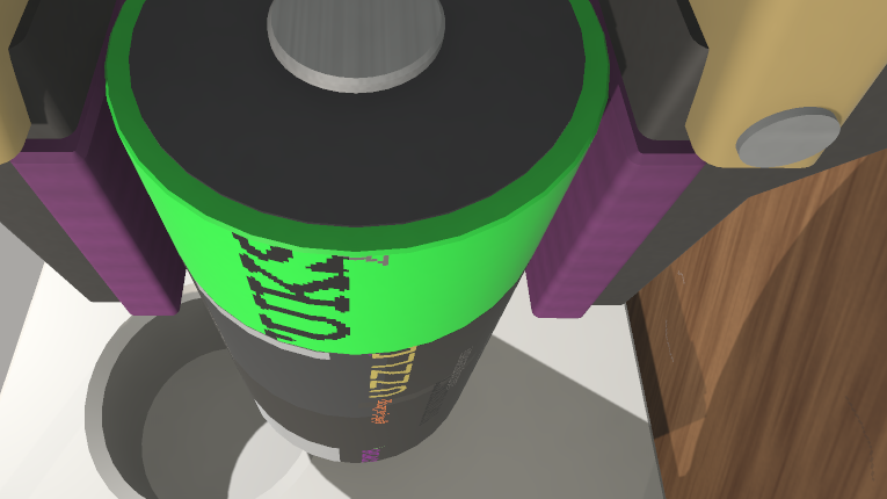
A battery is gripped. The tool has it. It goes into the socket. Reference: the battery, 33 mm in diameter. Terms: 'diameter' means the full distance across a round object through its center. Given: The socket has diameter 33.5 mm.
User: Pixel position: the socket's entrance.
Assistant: [209, 391]
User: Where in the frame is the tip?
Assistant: [354, 342]
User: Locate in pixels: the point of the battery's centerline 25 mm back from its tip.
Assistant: [355, 268]
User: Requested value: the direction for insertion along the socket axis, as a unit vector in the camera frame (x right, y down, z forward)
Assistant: [-0.05, 0.54, 0.84]
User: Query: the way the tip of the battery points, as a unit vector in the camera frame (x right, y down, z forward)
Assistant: [0.01, 0.55, 0.84]
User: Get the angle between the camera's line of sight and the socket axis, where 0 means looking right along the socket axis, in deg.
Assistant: 17 degrees
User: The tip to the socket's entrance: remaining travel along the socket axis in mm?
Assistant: 10.4 mm
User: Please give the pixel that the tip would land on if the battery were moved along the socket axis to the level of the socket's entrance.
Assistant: [350, 364]
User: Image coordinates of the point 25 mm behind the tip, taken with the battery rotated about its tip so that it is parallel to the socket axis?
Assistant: [368, 270]
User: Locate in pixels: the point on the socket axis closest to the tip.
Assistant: [200, 372]
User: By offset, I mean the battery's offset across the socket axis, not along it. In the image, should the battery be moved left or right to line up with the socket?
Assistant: Left
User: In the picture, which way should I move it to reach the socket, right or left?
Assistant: left
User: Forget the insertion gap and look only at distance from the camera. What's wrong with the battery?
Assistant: Too far from the camera.
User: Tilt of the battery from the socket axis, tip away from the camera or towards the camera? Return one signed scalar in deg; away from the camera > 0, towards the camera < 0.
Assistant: -1
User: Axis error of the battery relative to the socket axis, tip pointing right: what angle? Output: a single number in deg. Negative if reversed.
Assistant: 3
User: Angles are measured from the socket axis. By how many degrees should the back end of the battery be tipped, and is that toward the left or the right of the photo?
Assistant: 3°, toward the right.
